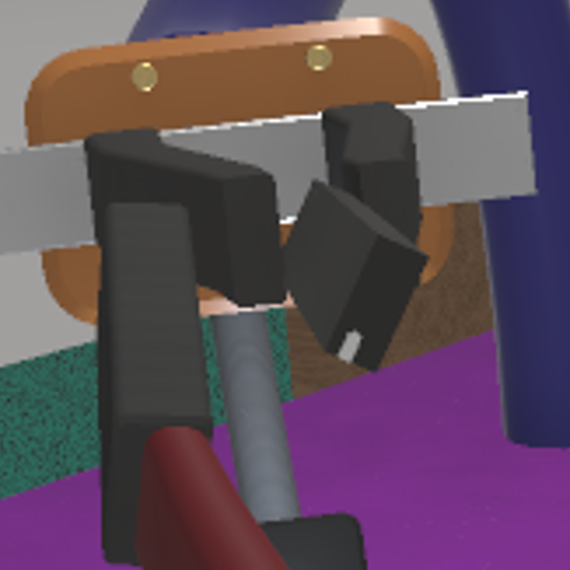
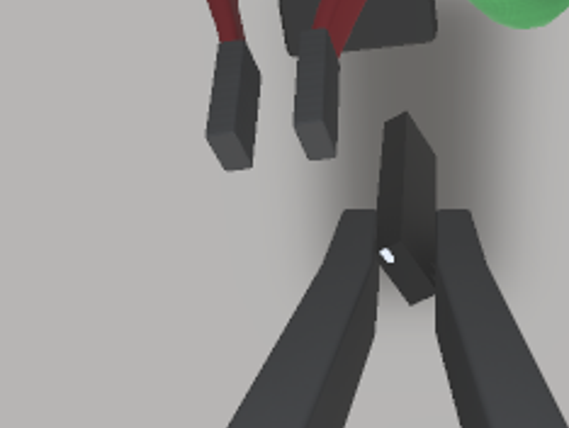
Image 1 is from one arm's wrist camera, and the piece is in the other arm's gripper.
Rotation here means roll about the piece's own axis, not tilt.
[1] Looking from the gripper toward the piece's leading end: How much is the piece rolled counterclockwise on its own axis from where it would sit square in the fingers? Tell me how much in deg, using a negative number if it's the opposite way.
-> +30
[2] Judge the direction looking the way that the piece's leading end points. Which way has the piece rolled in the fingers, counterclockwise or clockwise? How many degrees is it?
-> 30° counterclockwise
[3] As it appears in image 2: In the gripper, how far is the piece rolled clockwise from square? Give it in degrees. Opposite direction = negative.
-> -30
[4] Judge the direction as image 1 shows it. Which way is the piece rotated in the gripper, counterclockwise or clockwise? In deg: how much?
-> 30° clockwise
